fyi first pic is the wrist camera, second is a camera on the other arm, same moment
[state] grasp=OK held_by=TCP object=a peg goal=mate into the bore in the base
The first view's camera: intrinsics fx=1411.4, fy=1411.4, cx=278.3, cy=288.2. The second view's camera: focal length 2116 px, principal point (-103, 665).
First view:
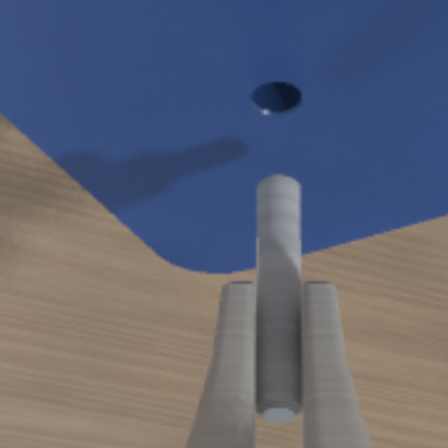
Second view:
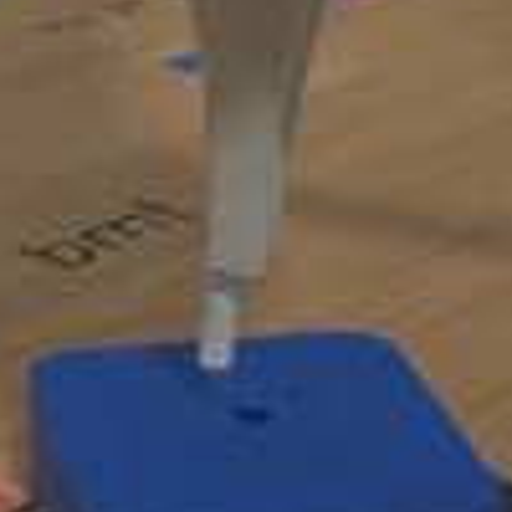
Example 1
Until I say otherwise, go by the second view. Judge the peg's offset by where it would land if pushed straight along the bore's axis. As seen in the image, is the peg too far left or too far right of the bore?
Too far left
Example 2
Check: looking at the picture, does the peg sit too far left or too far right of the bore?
Too far left
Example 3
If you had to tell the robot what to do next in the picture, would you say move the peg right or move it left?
I'd say move it right.
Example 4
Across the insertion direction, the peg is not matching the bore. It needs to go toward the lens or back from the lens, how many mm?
Toward the lens, 1.1 mm.
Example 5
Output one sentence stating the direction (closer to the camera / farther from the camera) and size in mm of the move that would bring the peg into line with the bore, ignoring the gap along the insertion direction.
Move it 1.1 mm closer to the camera.
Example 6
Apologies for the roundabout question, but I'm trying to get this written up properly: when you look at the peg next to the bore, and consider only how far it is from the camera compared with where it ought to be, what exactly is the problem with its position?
It's too far from the camera
